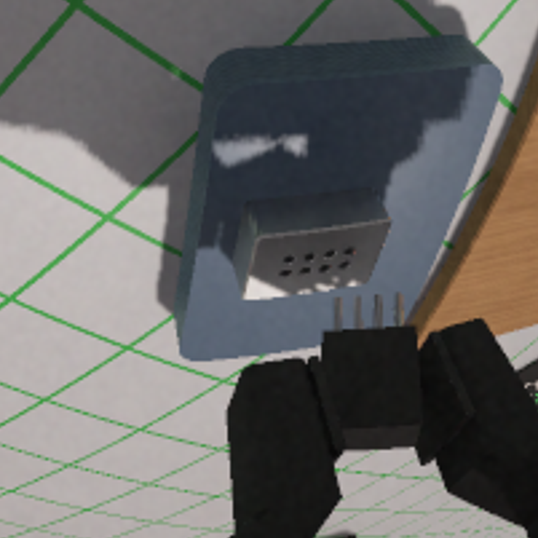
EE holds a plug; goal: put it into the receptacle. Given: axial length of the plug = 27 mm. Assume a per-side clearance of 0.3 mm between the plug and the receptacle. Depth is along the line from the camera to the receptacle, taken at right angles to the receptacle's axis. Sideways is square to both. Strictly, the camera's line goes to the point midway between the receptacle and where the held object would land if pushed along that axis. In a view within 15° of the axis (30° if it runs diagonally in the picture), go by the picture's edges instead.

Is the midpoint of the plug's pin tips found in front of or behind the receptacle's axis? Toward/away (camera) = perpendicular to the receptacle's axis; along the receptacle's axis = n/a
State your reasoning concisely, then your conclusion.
Leading end at [367, 303], receptacle at [317, 263]
Gap along the axis ≈ 4.1 mm
Pushed straight in, it lands at [359, 286]
Its miss has a component of 38.4 px away from the viewer
Scale that way ≈ 3.21 px/mm
Offset = 38.4 / 3.21 = 12.0 mm
Final answer: Behind
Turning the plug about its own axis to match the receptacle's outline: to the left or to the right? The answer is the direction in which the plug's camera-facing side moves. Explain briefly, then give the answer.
Across its leading end, its midline runs from [333, 305] to [400, 300]
Matched to the receptacle, that would run from [334, 300] to [399, 305]
So it's rolled about 13° to the left
Final answer: Right
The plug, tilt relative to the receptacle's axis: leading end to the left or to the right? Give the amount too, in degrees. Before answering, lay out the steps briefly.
Leading end at [367, 303]
20 mm back along its center line: [368, 399]
If it were straight, that would be at [406, 396]
The difference has a component of 37.1 px to the left
At about 6.75 px/mm, that's 37.1 / 6.75 = 5.5 mm
Its back end leans asin(5.5 / 20) = 16° that way, so its leading end points to the right
Final answer: Right, 16°
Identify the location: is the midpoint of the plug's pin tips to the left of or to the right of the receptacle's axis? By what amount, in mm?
Right, 5.0 mm
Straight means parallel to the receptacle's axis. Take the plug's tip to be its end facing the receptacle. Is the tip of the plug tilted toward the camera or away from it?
away
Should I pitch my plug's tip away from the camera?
No.
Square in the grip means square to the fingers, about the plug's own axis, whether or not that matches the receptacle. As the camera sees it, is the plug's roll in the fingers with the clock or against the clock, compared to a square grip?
against the clock
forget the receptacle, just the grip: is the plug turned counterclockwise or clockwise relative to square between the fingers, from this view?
counterclockwise
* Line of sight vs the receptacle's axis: 53°
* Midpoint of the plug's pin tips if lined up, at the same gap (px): [324, 281]
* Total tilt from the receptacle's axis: 18°
